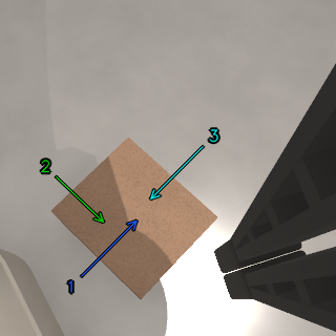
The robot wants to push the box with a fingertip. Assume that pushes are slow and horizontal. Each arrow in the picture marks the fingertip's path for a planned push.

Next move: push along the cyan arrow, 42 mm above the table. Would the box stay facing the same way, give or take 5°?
Yes.
